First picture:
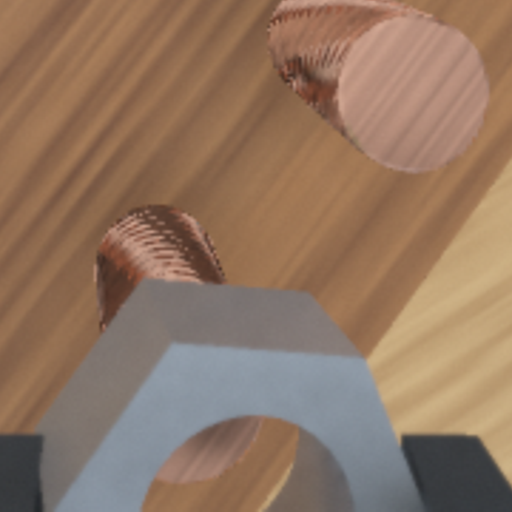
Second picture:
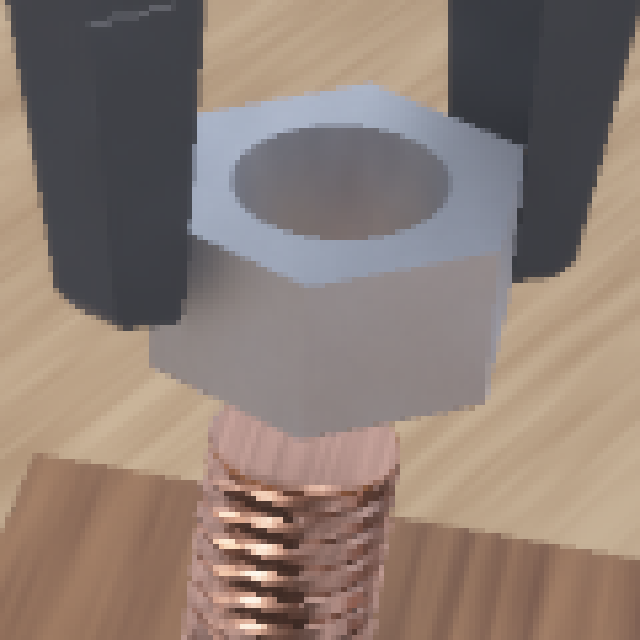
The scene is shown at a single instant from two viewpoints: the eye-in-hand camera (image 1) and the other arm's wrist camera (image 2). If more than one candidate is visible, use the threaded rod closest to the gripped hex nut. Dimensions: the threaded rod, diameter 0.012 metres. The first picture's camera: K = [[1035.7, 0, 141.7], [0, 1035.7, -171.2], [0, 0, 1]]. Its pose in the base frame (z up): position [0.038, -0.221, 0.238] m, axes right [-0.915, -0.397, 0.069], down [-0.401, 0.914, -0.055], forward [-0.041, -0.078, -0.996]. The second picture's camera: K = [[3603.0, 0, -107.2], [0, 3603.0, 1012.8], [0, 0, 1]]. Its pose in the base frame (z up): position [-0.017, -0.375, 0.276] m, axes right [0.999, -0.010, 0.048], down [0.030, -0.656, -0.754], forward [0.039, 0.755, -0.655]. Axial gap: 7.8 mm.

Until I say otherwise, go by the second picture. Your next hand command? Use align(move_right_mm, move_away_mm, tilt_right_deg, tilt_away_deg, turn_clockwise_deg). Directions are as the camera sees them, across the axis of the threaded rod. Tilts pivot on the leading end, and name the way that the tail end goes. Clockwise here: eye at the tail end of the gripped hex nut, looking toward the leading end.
align(-0.6, 1.6, 4, 3, 0)
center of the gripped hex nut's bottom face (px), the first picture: (206, 436)
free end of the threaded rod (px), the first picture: (186, 403)
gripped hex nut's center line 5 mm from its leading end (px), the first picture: (224, 479)
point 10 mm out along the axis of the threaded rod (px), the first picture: (205, 484)
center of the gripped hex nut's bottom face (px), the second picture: (331, 336)
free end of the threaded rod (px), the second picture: (305, 435)
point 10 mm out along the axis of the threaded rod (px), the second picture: (327, 287)
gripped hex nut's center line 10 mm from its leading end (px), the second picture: (340, 184)
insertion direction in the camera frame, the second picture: [-0.05, 0.75, 0.65]
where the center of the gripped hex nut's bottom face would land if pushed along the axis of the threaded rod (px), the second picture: (314, 451)
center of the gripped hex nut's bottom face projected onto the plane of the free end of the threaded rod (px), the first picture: (191, 379)
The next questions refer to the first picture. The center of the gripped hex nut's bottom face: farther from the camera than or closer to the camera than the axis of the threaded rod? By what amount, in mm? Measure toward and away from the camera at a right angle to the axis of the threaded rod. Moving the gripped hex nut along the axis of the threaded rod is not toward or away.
1.6 mm closer
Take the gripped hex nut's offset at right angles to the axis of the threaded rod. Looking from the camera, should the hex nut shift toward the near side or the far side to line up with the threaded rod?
Far side
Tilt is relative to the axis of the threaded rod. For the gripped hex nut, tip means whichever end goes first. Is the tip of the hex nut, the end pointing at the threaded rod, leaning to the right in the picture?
No
